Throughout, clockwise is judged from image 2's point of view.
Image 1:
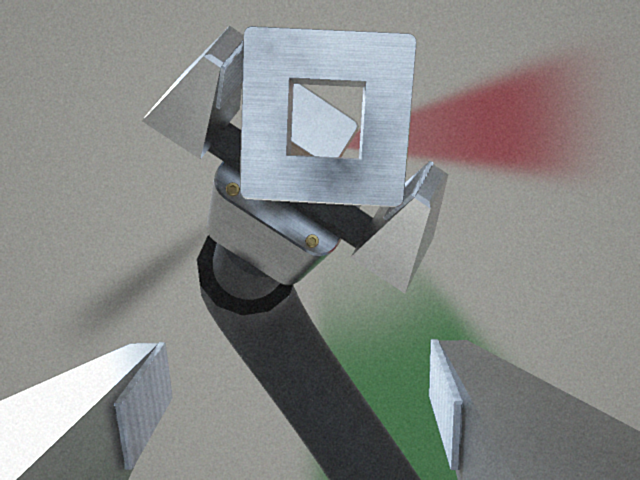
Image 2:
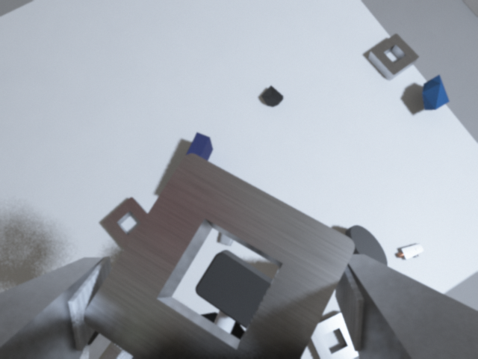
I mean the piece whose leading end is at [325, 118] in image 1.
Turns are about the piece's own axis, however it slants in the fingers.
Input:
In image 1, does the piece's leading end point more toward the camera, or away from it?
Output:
Toward
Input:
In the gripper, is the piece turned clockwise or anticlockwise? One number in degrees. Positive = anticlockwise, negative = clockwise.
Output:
-30.4
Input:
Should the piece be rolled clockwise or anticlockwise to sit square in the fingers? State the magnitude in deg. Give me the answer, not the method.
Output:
30.4° anticlockwise
